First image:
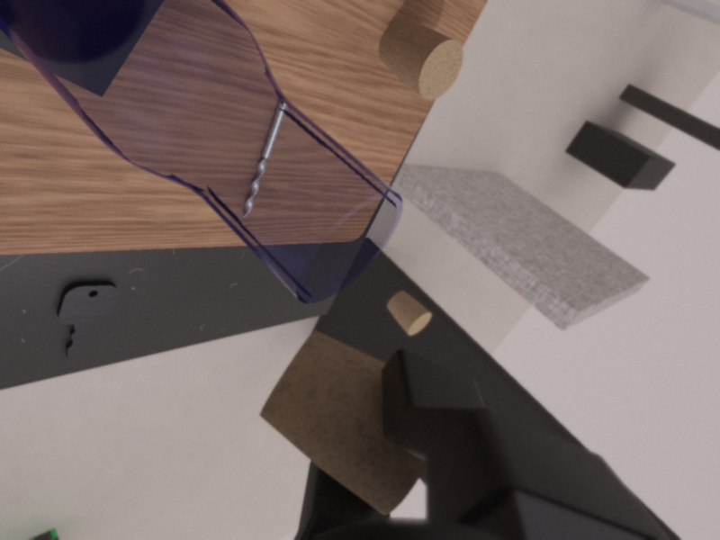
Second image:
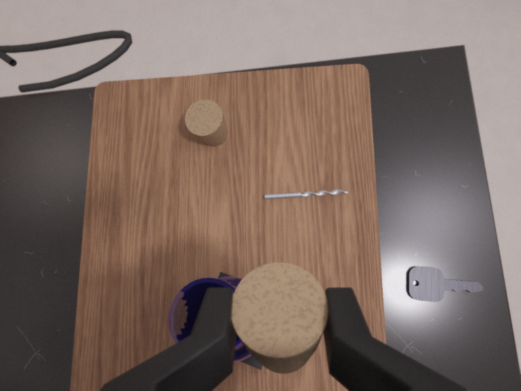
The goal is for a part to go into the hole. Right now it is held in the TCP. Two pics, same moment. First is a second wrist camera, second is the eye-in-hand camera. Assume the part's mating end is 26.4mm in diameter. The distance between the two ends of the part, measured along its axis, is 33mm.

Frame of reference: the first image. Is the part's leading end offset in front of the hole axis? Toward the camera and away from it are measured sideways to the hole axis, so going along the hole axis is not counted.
No
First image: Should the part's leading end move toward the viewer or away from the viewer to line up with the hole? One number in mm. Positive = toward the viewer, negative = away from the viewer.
12.3
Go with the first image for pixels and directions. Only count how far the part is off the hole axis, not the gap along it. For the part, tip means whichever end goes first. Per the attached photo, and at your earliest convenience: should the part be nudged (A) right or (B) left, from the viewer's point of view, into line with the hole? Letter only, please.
A
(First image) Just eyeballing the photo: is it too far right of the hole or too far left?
It's too far left.
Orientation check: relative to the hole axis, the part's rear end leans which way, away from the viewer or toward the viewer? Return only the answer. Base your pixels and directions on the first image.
Away
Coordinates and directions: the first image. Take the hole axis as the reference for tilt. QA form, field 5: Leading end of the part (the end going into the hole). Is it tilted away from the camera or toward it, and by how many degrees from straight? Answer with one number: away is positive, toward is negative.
-13.8°
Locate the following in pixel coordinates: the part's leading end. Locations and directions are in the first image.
[288, 372]
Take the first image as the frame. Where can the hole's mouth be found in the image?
[352, 250]
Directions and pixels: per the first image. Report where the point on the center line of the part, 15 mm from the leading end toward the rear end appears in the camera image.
[344, 408]
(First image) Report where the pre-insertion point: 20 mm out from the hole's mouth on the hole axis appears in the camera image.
[420, 315]
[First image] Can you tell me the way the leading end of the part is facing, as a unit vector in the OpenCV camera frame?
[-0.85, -0.53, 0.06]
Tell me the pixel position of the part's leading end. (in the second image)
[282, 340]
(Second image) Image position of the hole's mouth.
[206, 316]
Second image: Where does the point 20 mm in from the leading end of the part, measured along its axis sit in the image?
[280, 321]
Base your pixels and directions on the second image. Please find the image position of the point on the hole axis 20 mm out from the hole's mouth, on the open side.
[194, 316]
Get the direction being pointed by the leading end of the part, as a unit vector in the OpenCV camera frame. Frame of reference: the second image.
[0.09, 0.62, 0.78]
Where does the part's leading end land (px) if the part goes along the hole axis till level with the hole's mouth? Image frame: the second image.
[282, 339]
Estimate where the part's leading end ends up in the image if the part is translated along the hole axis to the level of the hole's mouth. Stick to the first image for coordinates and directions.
[272, 353]
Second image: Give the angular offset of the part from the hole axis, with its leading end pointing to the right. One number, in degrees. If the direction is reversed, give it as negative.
2.1
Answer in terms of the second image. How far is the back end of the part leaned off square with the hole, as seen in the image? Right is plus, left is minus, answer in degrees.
-2.1°
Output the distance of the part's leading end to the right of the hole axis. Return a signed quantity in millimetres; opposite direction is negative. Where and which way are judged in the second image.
29.7
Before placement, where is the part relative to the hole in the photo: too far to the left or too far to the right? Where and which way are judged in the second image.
It's too far to the right.
